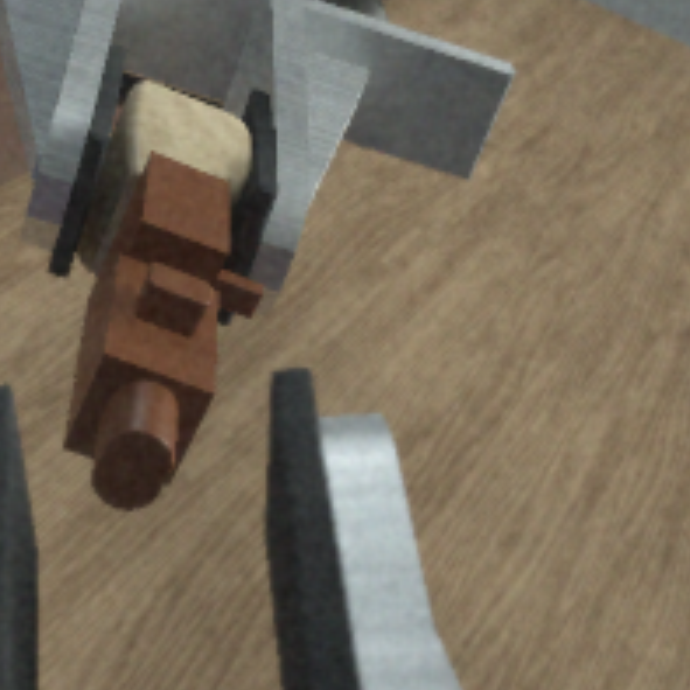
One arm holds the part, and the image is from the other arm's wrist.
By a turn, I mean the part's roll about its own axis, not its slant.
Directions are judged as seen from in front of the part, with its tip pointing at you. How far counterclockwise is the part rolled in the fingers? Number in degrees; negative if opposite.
-4.9
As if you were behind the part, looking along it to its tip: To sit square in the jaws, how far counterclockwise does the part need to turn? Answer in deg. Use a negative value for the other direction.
-4.9
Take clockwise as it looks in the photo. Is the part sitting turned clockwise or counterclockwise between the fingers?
clockwise
